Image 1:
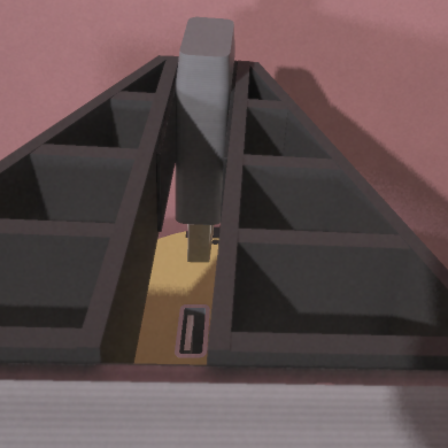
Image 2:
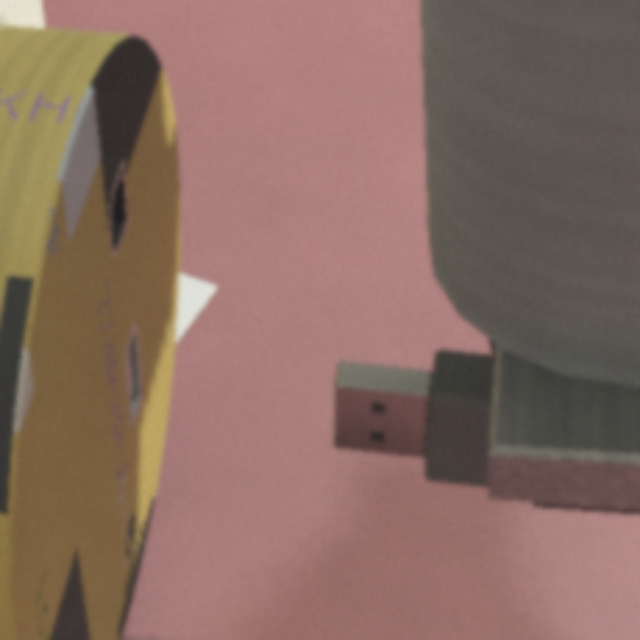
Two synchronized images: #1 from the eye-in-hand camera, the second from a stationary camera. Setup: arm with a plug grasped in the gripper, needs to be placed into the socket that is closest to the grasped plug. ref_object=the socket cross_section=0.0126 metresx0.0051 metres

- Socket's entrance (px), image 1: [192, 329]
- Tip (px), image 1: [201, 242]
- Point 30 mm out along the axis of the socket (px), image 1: [196, 230]
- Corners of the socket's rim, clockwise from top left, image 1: [184, 307], [205, 307], [202, 353], [179, 353]
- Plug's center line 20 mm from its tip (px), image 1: [203, 165]
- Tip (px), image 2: [335, 404]
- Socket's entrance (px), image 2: [133, 375]
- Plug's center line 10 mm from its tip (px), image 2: [413, 413]
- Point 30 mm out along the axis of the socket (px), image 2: [360, 401]
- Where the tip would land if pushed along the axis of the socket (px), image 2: [131, 381]
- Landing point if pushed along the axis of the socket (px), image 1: [198, 330]
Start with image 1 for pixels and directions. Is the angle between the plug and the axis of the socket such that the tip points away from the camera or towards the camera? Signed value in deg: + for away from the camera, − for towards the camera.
0
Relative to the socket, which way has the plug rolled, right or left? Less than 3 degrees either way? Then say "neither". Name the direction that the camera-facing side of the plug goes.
neither
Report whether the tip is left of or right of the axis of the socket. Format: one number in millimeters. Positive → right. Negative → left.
+1.2
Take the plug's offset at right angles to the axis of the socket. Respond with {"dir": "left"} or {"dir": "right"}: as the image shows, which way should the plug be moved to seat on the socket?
{"dir": "left"}
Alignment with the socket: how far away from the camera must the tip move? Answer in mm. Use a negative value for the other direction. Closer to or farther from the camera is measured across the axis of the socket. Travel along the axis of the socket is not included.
+0.2
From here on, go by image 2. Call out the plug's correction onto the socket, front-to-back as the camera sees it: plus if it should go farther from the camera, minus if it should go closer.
+0.9 mm
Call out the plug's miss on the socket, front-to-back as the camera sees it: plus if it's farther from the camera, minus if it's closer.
-0.9 mm
